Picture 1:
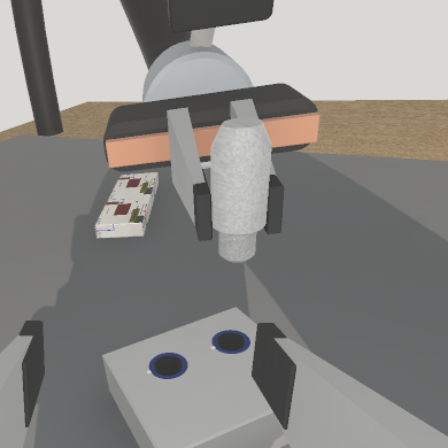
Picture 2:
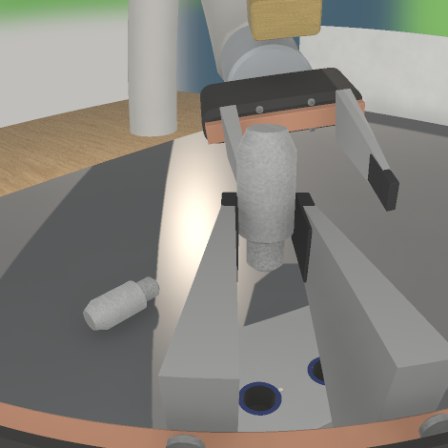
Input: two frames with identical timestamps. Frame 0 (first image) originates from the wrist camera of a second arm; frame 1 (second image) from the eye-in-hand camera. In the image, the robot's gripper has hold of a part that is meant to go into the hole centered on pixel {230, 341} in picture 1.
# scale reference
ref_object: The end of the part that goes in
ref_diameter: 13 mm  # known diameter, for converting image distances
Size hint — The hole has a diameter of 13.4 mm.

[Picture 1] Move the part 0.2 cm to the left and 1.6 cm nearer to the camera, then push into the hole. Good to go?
Not yet. That move goes the wrong way. Shift the part 0.2 cm to the left and 1.6 cm further from the camera. Then guide it straight in.

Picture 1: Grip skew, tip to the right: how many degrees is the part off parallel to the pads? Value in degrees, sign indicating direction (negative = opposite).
-2
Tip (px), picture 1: [236, 256]
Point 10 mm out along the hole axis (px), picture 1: [230, 324]
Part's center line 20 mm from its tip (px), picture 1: [238, 206]
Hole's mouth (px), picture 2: [259, 398]
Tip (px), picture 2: [264, 264]
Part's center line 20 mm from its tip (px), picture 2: [265, 213]
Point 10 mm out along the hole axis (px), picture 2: [261, 383]
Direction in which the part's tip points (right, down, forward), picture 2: [0.01, 0.95, 0.30]
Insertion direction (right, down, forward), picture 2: [-0.01, 0.94, 0.33]
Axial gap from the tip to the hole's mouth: 5.4 cm
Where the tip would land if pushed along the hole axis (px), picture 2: [257, 368]
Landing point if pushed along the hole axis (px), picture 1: [236, 365]
